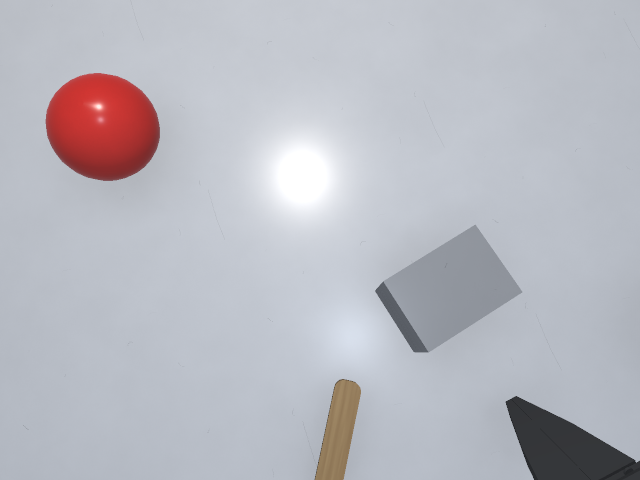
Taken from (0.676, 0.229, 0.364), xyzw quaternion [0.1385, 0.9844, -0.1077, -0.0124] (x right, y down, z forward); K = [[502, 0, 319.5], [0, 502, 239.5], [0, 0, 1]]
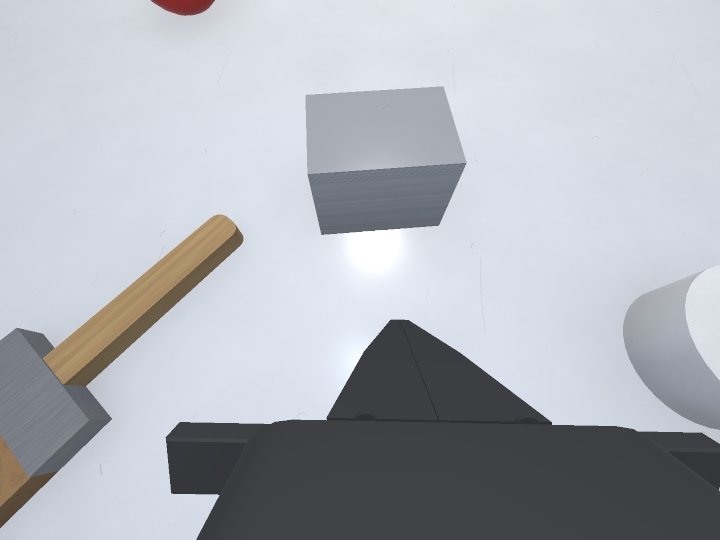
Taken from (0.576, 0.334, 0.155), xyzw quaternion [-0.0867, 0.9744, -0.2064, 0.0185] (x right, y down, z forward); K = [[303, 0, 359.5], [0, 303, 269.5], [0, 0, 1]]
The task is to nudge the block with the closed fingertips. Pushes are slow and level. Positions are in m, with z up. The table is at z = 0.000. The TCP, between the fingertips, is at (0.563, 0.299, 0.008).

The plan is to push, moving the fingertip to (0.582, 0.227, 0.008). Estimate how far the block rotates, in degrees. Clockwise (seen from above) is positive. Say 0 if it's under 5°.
0

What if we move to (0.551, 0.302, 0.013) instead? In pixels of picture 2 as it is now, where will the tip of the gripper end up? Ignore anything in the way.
(424, 339)

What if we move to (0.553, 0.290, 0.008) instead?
(420, 318)
